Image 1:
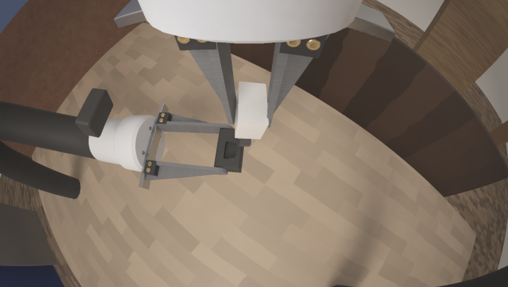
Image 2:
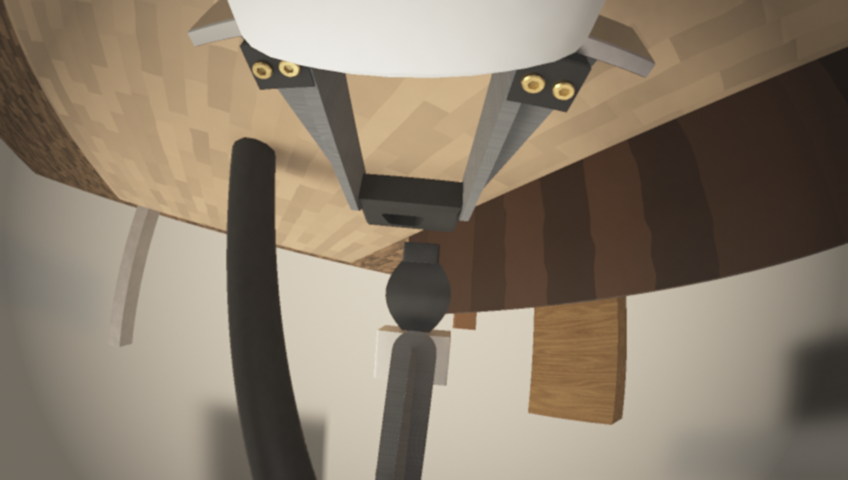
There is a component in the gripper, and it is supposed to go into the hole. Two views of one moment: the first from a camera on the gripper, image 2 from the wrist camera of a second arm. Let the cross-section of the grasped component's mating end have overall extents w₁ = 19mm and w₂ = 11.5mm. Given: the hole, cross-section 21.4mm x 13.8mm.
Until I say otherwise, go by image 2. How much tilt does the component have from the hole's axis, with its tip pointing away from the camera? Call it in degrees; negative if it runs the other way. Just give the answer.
-11.0
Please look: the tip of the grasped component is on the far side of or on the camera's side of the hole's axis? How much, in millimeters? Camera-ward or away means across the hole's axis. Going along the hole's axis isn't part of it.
far side, 11.4 mm
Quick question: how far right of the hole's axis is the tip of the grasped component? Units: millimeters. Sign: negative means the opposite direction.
11.3
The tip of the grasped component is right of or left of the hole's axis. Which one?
right
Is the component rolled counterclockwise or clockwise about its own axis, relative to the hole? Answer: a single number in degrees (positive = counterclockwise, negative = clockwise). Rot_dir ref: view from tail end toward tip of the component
6.0
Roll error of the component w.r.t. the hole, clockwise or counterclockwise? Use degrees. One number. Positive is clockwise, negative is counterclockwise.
-6.0
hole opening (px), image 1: (230, 150)
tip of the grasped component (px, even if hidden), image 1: (241, 139)
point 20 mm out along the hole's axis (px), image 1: (227, 143)
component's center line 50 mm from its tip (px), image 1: (248, 116)
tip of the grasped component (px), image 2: (422, 244)
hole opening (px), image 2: (403, 220)
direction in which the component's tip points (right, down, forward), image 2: [0.08, -0.99, 0.13]
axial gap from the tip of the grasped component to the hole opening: 7.8 mm
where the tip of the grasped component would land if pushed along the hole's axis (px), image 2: (423, 230)
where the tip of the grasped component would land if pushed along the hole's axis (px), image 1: (242, 141)
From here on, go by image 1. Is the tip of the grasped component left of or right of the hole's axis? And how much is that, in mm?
right, 15.0 mm
